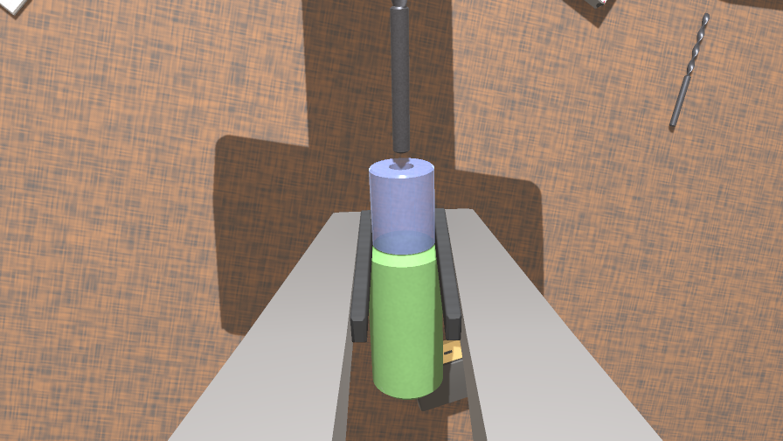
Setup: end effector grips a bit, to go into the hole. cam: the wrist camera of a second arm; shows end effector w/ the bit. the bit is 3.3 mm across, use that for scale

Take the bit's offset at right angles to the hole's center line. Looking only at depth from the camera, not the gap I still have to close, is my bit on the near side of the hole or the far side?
It's on the far side.
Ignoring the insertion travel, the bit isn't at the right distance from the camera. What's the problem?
It's too far from the camera.
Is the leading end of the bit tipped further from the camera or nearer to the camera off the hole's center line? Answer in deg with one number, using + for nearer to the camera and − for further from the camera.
-3
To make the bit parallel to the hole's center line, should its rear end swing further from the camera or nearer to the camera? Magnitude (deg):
further, 3°
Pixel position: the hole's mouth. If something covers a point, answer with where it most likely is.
(401, 166)
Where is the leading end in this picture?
(401, 151)
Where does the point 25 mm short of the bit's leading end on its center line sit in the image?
(399, 14)
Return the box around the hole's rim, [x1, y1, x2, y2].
[388, 162, 413, 169]
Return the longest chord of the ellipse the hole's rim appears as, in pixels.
25 px
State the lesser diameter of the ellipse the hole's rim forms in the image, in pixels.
7 px
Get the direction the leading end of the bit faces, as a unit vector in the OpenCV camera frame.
[0.02, 0.91, 0.42]
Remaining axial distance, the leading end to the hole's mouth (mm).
2.3 mm
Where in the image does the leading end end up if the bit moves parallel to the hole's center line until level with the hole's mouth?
(401, 162)
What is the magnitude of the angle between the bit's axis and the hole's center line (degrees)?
3°
